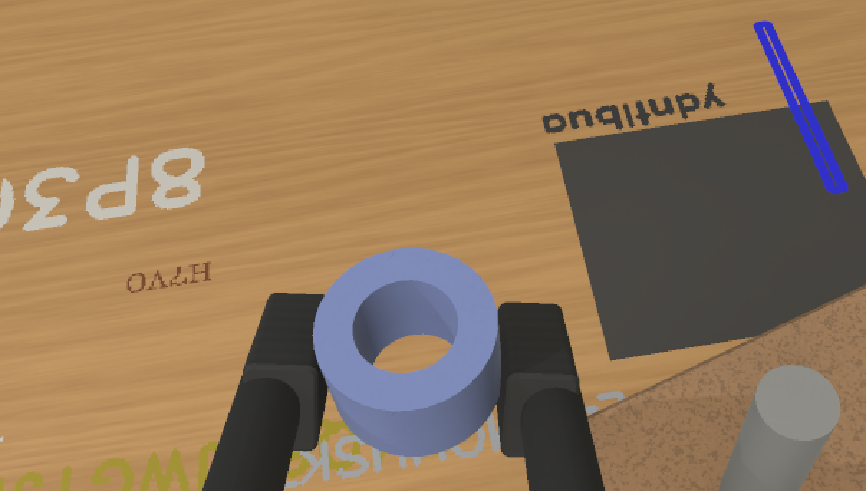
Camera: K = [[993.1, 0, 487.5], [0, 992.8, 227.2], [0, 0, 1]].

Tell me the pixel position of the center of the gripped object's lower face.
(417, 376)
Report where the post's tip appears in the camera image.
(797, 401)
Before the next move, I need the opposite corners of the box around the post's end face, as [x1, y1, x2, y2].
[755, 365, 840, 440]
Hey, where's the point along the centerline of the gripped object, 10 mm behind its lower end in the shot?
(408, 339)
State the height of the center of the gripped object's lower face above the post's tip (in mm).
0 mm
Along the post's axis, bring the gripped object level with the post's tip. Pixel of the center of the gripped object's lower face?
(417, 377)
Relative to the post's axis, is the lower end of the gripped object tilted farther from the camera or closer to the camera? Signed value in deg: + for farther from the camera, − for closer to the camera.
0.0
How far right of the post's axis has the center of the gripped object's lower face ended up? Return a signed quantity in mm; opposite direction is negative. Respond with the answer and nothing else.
-48
